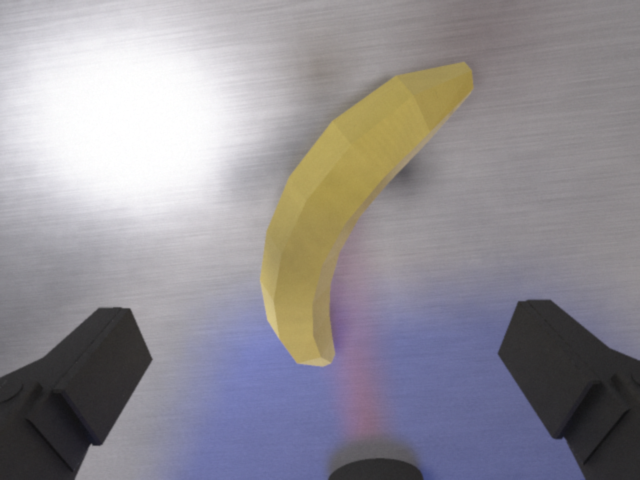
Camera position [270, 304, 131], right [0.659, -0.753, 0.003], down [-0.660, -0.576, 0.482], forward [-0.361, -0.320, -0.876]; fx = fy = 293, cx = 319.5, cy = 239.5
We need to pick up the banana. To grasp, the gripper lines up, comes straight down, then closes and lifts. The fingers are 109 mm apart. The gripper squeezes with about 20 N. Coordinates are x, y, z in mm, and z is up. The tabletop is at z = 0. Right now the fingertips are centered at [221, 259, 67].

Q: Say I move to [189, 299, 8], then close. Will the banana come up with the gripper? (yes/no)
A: no

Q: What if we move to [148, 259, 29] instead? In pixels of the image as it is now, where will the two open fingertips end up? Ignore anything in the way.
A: [120, 354] and [335, 350]

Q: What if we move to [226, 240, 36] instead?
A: [234, 292] and [502, 287]
